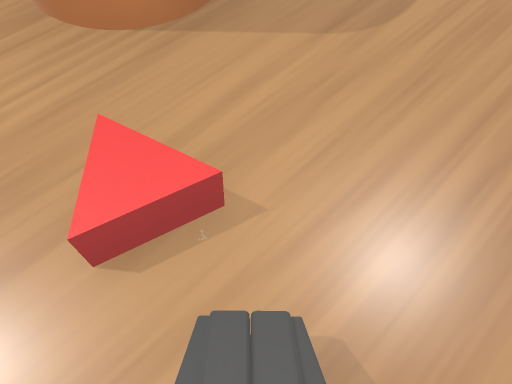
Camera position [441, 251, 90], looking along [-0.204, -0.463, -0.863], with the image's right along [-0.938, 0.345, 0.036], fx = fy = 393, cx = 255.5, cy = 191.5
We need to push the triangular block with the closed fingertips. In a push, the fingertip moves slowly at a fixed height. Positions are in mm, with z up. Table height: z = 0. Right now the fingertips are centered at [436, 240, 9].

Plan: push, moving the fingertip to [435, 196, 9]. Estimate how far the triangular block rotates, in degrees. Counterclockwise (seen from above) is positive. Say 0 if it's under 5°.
48

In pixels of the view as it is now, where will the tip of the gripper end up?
[190, 169]

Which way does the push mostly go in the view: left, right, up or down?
up

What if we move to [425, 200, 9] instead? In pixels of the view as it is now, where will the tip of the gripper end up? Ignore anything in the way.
[235, 170]
